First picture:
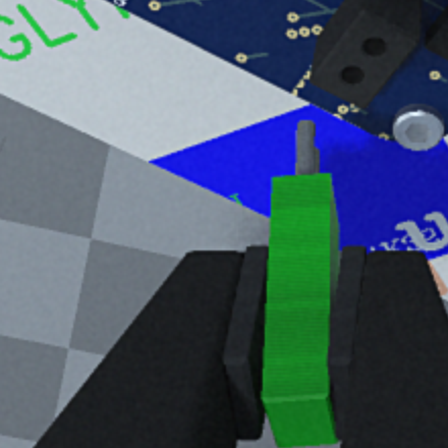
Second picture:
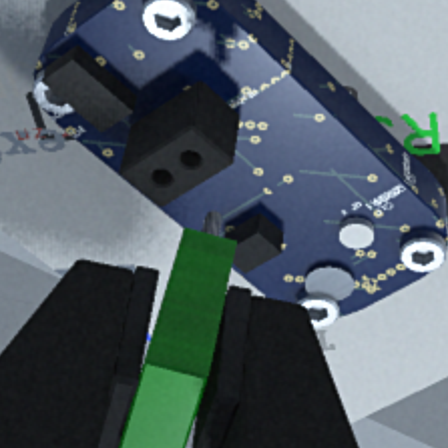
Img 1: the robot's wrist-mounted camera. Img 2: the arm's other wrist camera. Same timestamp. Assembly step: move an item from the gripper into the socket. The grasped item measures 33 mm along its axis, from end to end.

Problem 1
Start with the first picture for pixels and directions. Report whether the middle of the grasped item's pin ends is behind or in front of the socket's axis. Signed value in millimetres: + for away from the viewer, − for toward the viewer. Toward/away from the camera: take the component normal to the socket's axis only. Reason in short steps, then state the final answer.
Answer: The first picture: tip at [308, 138], socket at [363, 62]
The second picture: tip at [208, 236], socket at [175, 169]
Let g be the gap along the axis, d the offset away from the first picture's camera, and s the offset to the right in the first picture
s ≈ -4.9 mm
In the first picture it looks 9.2 mm out along the axis: 0.61 g + 0.8 d + 0.02 s = 9.2
In the second picture it looks 7.0 mm out along the axis: 0.68 g - 0.71 d - 0.18 s = 7.0
Solving: g = 11.8 mm, d = 2.7 mm
Answer: 2.7
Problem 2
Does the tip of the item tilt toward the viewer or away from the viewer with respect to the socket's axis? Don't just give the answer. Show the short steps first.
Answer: If it were straight, the item would be seen about 41° from end-on
It's seen about 54° from end-on
Its rear end leans 54 - 41 = 13° away from the viewer, so its tip points toward the viewer
Answer: toward
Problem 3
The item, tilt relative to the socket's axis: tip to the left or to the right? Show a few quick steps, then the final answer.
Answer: Tip at [308, 138]
30 mm back along its center line: [302, 392]
If it were straight, that would be at [270, 350]
The difference has a component of 37.4 px to the right
At about 10.67 px/mm, that's 37.4 / 10.67 = 3.5 mm
Its rear end leans asin(3.5 / 30) = 7° that way, so its tip points to the left
Answer: left
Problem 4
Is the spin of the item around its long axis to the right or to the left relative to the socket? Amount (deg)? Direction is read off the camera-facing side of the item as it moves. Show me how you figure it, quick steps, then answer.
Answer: Across its tip, its midline runs from [300, 138] to [316, 137]
Matched to the socket, that would run from [301, 136] to [315, 140]
So it's rolled about 35° to the left
Answer: 35 degrees left
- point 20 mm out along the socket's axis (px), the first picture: [348, 175]
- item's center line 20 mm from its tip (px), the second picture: [183, 334]
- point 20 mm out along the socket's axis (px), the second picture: [150, 287]
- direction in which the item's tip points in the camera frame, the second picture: [0.01, -0.36, 0.93]
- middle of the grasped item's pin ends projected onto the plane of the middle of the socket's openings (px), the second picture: [219, 169]
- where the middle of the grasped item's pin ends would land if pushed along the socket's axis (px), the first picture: [319, 74]
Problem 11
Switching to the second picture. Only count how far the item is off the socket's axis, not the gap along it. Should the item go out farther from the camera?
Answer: Yes
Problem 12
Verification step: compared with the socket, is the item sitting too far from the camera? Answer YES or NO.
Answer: NO
